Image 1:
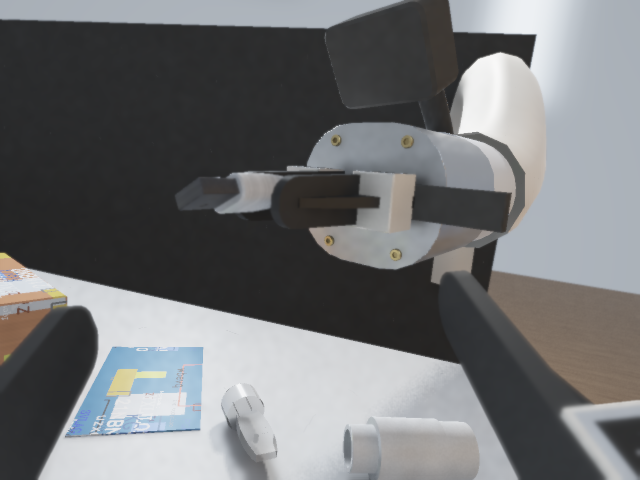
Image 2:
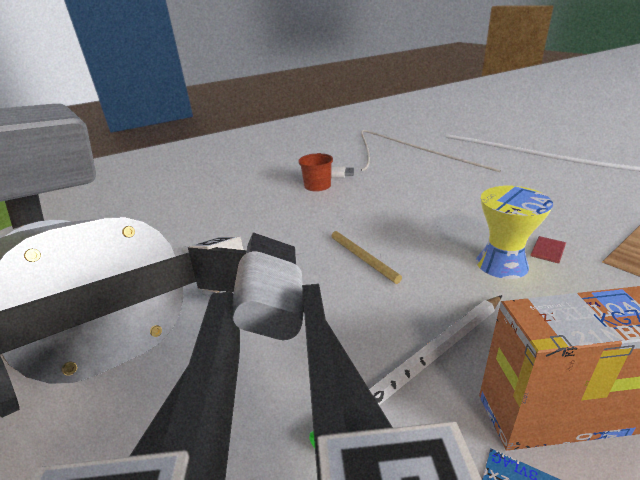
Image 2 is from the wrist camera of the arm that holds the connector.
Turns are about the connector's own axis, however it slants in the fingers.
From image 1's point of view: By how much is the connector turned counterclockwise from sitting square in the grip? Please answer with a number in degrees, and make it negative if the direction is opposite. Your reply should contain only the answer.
+27
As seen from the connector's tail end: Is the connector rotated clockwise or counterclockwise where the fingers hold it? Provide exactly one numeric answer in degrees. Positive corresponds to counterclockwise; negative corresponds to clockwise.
-27
